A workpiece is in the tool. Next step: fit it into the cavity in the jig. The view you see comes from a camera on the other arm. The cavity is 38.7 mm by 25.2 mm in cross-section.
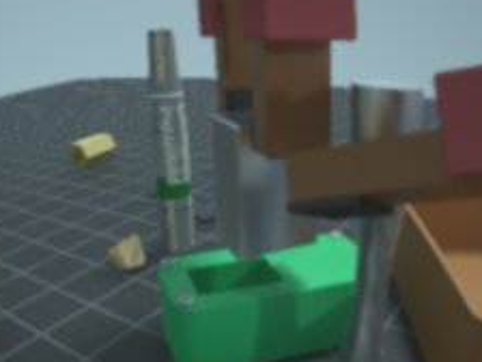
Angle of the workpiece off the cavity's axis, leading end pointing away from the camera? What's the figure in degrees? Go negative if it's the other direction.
+3
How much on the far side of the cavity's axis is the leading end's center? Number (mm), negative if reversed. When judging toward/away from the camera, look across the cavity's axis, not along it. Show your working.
Leading end at x=266, y=240, cavity at x=233, y=274
Gap along the axis ≈ 17.2 mm
Pushed straight in, it lands at x=265, y=276
Its miss has a component of 1.5 px nearer to the camera
Scale that way ≈ 1.09 px/mm
Offset = 1.5 / 1.09 = 1.4 mm
So: -1.4
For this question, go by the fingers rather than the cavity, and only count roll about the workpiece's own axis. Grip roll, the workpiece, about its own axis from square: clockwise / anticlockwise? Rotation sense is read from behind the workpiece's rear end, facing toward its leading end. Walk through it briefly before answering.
Across its leading end, its midline runs from x=227, y=248 to x=302, y=232
Square in the fingers, that would run from x=226, y=246 to x=304, y=234
So it's rolled about 6° anticlockwise
So: Anticlockwise
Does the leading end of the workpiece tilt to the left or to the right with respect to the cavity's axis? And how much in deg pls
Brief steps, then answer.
Leading end at x=266, y=240
30 mm back along its center line: x=268, y=173
If it were straight, that would be at x=266, y=172
The difference has a component of 1.6 px to the right
At about 2.51 px/mm, that's 1.6 / 2.51 = 0.6 mm
Its rear end leans asin(0.6 / 30) = 1° that way, so its leading end points to the left
So: Left, 1°
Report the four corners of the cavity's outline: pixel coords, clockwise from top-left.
x=184, y=269, x=264, y=256, x=285, y=280, x=198, y=296
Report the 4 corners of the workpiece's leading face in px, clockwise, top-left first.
x=217, y=237, x=289, y=222, x=315, y=244, x=239, y=261
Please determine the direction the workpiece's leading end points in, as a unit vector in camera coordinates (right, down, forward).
[0.06, 0.84, 0.54]
